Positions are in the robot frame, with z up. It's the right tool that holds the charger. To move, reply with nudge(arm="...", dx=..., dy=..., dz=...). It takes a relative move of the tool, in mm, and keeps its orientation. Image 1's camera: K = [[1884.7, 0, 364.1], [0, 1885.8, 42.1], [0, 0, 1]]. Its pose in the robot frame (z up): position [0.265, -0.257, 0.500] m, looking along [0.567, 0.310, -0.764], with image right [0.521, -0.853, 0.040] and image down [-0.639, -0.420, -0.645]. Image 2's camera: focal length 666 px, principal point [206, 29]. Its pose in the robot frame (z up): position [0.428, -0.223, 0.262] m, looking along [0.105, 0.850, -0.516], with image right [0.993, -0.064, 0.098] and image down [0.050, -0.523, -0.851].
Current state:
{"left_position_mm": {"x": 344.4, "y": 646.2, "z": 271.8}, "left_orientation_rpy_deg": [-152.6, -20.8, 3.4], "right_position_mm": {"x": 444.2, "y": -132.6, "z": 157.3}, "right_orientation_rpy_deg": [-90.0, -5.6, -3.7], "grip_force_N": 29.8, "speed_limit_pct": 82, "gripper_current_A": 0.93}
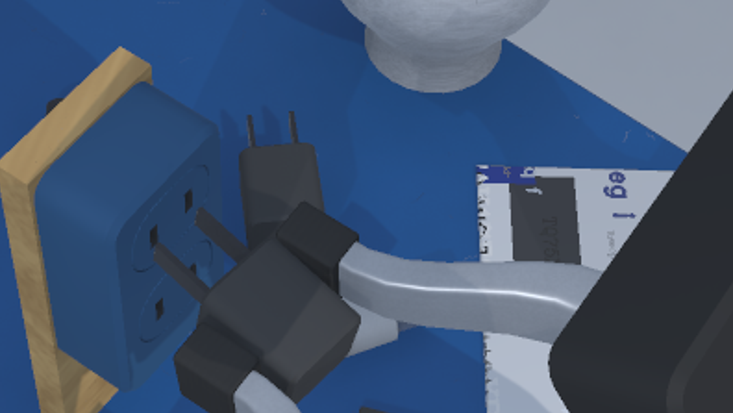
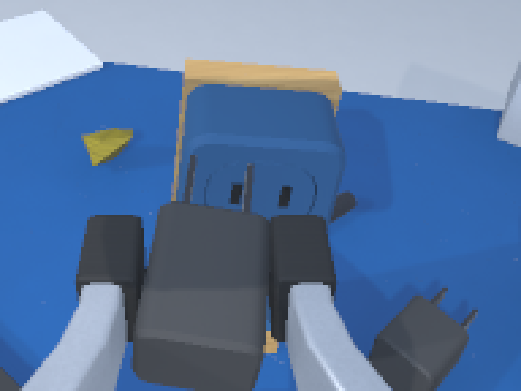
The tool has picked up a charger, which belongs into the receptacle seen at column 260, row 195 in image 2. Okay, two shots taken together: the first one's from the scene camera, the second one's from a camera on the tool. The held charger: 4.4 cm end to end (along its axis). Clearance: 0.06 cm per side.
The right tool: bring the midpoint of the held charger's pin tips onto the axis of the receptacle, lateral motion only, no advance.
nudge(arm="right", dx=12.6, dy=-0.8, dz=-20.1)
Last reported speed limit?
82%
